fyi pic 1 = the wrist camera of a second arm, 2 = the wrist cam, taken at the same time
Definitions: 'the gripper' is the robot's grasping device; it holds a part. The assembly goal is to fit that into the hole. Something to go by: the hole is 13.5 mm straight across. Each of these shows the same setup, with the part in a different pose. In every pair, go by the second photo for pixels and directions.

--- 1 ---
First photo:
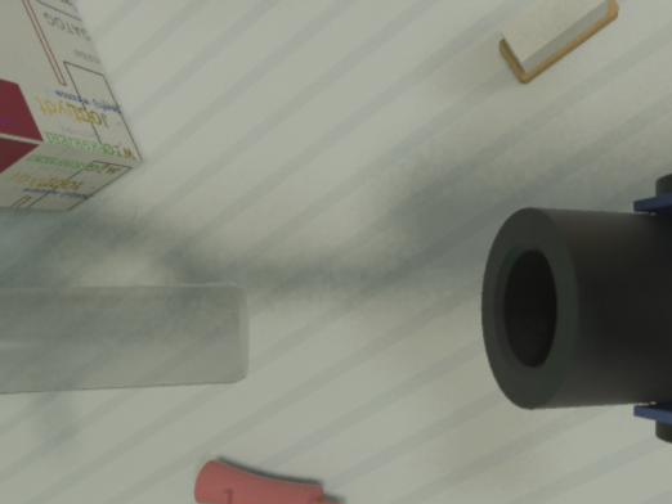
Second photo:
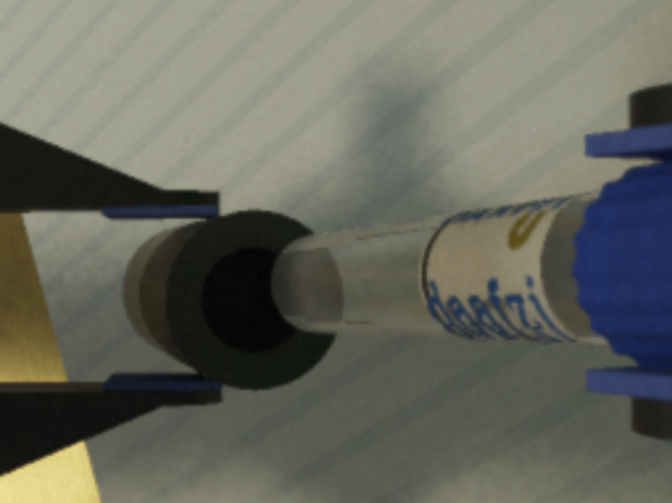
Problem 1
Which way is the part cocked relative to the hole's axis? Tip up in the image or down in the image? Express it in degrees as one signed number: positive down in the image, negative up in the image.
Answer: 2
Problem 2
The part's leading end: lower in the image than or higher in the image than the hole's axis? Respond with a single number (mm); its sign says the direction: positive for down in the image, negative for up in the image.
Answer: -2.4
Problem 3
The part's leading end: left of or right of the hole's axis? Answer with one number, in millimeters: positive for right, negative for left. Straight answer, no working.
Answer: 0.1
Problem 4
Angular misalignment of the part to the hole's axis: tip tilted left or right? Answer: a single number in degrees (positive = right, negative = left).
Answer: -8
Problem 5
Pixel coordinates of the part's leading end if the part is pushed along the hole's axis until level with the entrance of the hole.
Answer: (256, 281)
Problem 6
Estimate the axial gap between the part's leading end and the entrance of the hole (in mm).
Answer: 30.6

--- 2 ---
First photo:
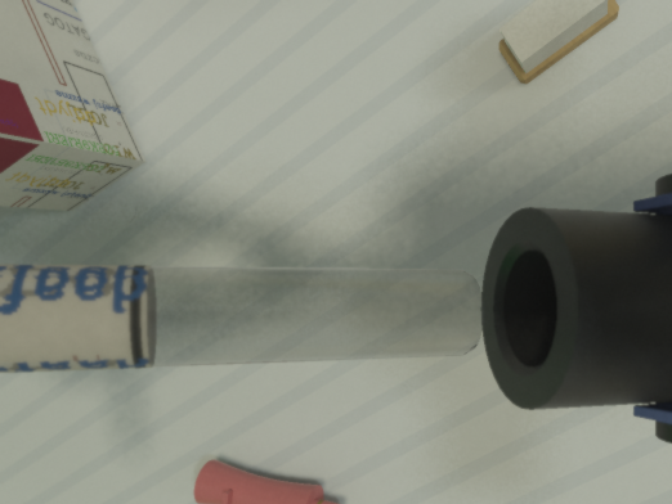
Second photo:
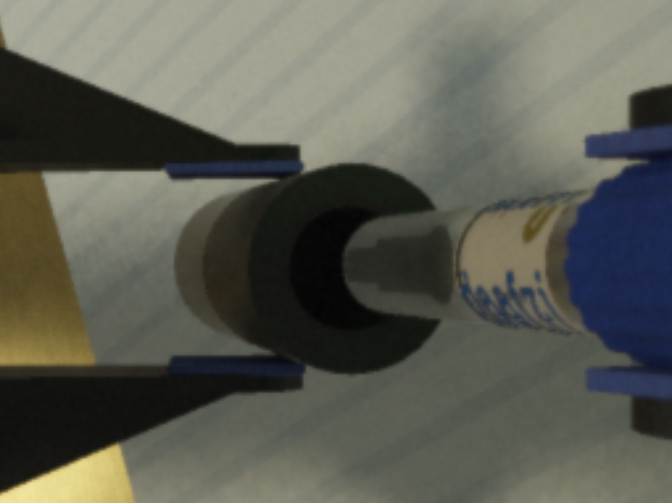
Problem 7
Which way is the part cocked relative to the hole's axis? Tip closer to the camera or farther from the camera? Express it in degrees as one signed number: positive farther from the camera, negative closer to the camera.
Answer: 0
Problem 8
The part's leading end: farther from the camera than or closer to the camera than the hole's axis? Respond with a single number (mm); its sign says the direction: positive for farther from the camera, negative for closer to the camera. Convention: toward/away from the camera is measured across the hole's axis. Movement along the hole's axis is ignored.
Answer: 2.1
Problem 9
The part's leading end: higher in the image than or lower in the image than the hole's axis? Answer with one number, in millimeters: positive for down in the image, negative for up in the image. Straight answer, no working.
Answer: -0.5
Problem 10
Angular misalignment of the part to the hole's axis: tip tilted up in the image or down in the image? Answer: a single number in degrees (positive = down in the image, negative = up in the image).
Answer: 1
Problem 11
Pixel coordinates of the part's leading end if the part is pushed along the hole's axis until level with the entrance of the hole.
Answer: (371, 264)
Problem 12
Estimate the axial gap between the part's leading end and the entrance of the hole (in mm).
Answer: 5.8

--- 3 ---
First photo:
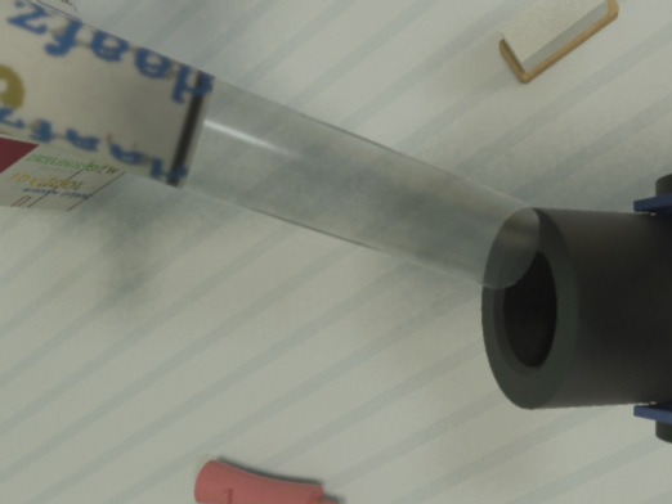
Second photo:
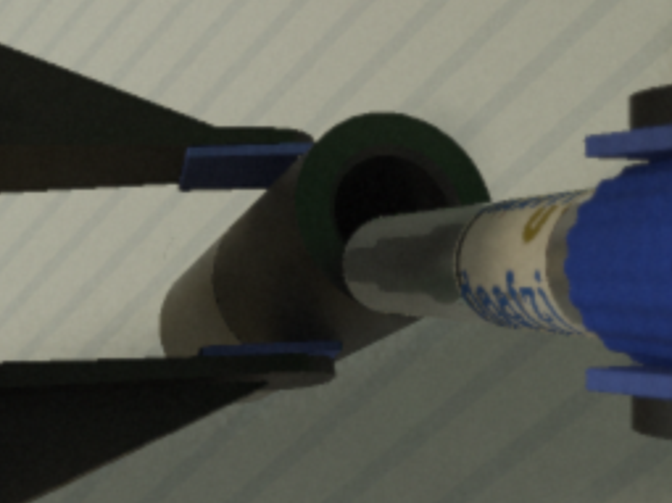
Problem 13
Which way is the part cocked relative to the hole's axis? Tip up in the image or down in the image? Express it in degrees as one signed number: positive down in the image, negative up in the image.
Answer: -15
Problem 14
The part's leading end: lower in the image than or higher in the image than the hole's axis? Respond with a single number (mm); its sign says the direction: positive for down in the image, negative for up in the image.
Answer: 6.8
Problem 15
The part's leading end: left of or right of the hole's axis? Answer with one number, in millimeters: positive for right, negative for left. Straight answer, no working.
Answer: -2.6
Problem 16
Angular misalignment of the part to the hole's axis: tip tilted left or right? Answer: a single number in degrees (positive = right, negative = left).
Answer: 6
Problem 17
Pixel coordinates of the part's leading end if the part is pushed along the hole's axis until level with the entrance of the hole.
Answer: (377, 271)
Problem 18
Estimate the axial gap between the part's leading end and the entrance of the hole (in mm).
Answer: 2.6
